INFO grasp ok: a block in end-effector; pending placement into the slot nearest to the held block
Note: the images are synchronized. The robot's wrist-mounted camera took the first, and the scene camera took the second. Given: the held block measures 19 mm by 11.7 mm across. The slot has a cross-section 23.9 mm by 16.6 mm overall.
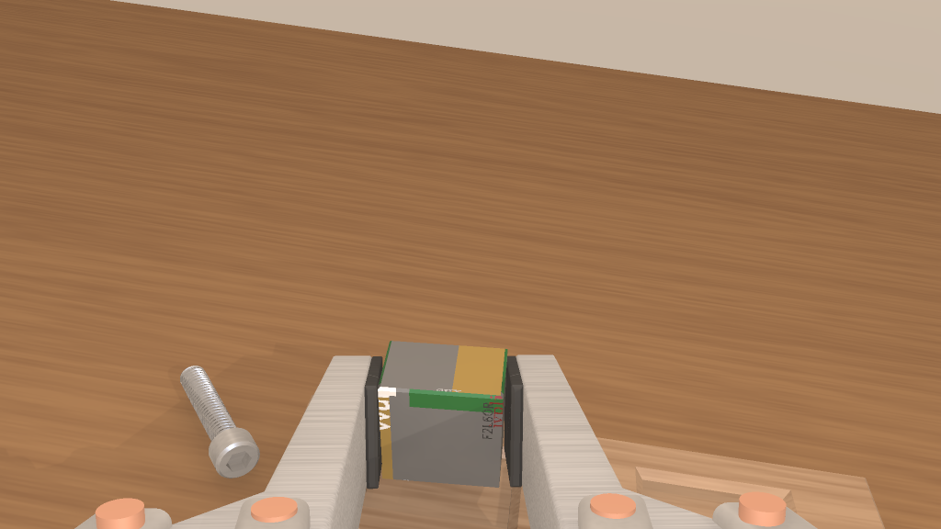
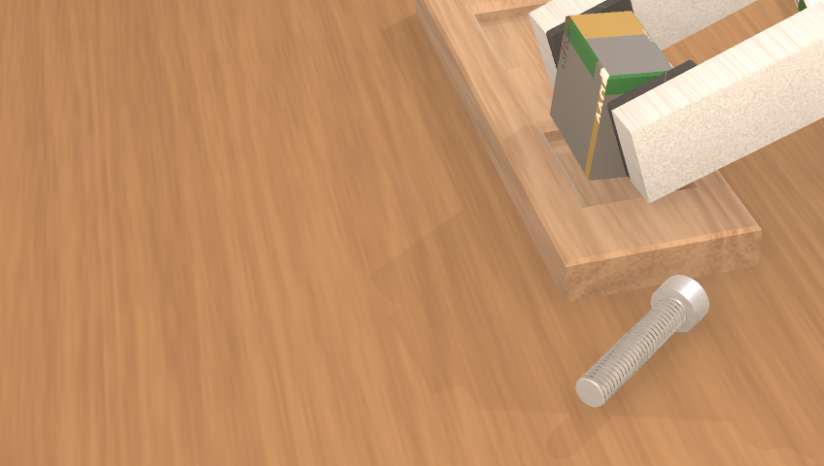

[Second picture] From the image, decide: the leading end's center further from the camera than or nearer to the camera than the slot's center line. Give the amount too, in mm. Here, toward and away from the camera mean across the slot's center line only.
nearer, 1 mm

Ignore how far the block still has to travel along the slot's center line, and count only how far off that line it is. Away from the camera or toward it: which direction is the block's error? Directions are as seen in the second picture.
Toward the camera.

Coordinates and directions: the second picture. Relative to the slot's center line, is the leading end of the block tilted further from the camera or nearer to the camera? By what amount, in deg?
further, 1°

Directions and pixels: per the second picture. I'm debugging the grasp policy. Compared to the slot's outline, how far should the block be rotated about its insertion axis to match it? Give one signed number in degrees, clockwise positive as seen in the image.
2°

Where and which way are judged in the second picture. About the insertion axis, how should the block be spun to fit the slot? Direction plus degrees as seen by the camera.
CW 2°

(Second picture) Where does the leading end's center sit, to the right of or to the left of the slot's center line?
left

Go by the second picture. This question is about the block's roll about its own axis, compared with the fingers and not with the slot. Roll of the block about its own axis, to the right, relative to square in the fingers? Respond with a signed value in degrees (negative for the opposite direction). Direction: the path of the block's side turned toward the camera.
-7

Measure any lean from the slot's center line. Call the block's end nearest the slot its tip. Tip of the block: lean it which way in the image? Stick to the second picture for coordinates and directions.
Right

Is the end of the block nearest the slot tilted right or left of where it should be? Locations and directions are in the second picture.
left
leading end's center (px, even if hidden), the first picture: [444, 458]
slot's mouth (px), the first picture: [441, 475]
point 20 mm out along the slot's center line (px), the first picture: [451, 377]
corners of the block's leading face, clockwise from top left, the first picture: [395, 430], [500, 438], [496, 487], [385, 478]
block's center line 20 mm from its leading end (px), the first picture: [444, 367]
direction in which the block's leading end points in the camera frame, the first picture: [-0.01, 0.82, 0.57]
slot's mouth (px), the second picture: [611, 153]
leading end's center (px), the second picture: [600, 145]
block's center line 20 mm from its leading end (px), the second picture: [620, 42]
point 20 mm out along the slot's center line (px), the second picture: [615, 49]
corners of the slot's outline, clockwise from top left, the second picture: [543, 125], [633, 110], [685, 183], [587, 201]
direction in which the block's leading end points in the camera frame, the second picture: [-0.08, 0.78, 0.63]
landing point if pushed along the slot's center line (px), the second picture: [600, 155]
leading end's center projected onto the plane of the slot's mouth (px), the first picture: [443, 467]
